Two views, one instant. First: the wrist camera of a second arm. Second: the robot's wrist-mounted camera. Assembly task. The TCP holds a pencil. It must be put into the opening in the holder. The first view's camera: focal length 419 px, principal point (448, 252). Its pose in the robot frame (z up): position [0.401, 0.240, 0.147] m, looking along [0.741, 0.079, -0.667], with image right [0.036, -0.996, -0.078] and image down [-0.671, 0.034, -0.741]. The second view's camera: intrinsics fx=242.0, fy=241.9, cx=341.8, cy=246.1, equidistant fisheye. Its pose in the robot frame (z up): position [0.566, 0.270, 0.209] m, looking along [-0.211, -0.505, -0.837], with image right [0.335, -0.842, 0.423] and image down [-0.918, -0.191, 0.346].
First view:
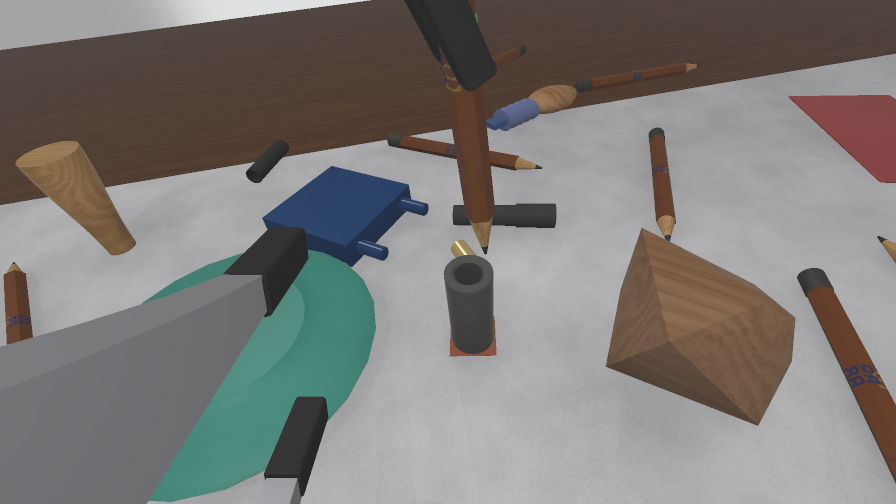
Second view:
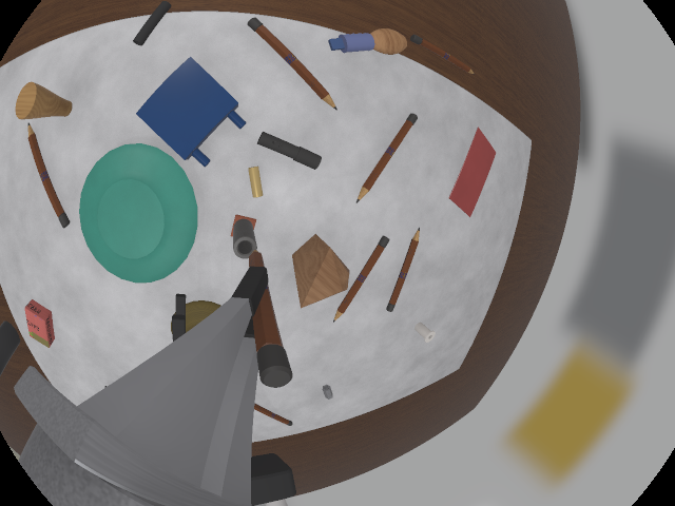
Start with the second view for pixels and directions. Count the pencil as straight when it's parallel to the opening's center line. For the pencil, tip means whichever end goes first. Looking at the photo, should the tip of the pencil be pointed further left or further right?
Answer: It should be pointed further left.

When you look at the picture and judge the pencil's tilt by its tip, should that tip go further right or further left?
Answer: The tip should go further left.

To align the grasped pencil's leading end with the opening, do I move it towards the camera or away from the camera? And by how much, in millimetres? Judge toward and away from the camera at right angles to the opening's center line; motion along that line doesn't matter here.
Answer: 0 mm

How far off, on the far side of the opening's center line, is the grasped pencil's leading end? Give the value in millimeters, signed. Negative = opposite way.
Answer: 0

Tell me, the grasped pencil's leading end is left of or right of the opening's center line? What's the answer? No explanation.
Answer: Right

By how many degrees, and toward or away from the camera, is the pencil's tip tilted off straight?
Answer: 7 degrees, away from the camera.
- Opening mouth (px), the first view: (468, 272)
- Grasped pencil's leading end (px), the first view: (485, 253)
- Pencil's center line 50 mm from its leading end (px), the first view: (467, 115)
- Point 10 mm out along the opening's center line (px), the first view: (467, 252)
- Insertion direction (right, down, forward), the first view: [0.08, 0.69, 0.72]
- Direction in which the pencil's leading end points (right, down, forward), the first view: [0.15, 0.76, 0.64]
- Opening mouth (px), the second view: (245, 248)
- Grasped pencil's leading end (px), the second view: (255, 249)
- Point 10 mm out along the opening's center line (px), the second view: (245, 254)
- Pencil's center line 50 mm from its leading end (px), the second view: (258, 280)
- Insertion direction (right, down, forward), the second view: [-0.40, -0.41, 0.82]
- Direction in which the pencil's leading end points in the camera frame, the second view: [-0.37, -0.30, 0.88]
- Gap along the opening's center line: 6 mm
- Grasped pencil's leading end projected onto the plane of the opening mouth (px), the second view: (254, 246)
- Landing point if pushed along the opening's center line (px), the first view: (485, 265)
